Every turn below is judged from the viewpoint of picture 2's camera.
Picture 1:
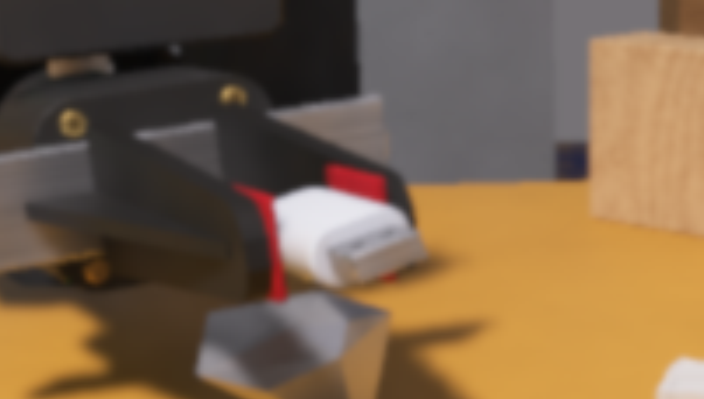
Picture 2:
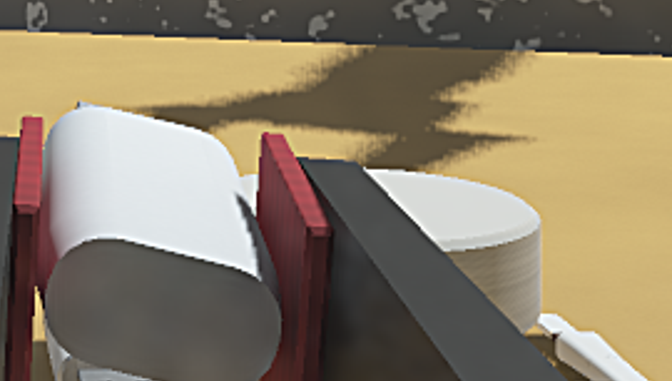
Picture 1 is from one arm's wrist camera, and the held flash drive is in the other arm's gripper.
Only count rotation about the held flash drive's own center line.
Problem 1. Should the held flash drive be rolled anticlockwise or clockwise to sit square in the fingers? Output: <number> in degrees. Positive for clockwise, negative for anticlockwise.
-10.0
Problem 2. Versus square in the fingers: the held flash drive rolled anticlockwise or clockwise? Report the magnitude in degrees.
Clockwise, 10.0 degrees
